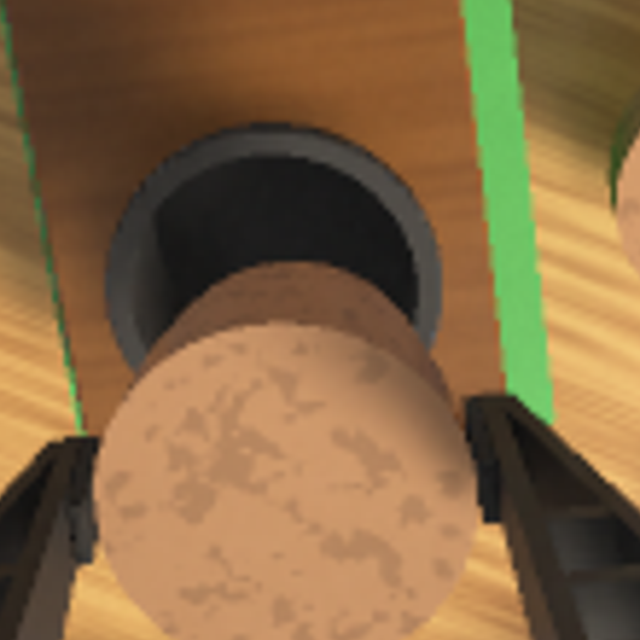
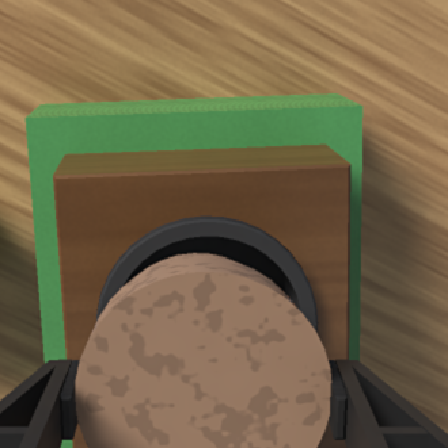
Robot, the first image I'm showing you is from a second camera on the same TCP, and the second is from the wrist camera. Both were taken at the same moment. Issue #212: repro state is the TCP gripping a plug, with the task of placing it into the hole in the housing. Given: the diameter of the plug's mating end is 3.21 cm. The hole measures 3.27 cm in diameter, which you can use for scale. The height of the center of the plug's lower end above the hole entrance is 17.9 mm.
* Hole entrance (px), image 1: (273, 293)
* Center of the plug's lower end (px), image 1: (294, 388)
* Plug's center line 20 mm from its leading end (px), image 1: (286, 479)
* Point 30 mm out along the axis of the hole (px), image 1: (258, 406)
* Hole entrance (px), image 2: (207, 328)
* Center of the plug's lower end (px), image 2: (196, 339)
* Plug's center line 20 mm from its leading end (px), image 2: (202, 384)
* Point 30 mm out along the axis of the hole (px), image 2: (218, 389)
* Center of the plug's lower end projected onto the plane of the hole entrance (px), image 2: (192, 307)
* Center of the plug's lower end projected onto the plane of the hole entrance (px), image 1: (300, 322)

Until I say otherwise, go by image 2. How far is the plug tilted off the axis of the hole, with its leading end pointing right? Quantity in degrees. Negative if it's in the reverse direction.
0

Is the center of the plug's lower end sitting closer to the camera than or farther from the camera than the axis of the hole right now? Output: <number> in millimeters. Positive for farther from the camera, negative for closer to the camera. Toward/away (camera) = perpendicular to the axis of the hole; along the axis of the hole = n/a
-4

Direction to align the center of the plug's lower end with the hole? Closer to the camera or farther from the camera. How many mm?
Farther, 4 mm
